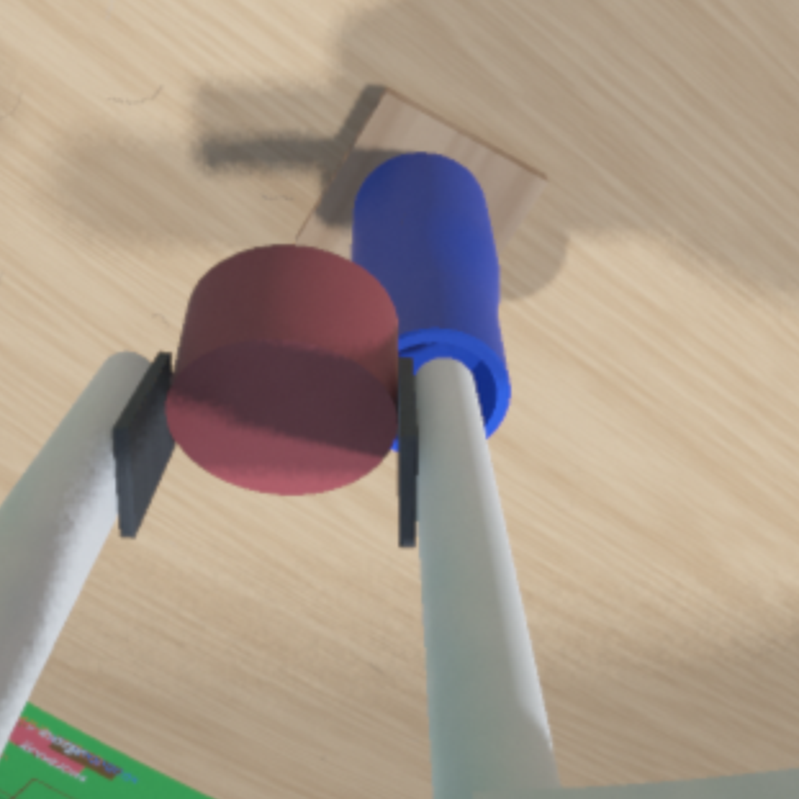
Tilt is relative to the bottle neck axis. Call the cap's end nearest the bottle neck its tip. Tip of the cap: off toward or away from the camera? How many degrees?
Toward, 13°
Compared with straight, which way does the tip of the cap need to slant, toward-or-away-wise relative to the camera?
Away from the camera
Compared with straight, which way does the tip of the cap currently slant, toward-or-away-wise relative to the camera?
Toward the camera
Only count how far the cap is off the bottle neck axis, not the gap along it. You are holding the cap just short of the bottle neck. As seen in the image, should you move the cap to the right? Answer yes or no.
Yes
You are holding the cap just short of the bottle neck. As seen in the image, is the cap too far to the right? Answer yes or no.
No
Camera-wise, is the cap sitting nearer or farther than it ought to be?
nearer
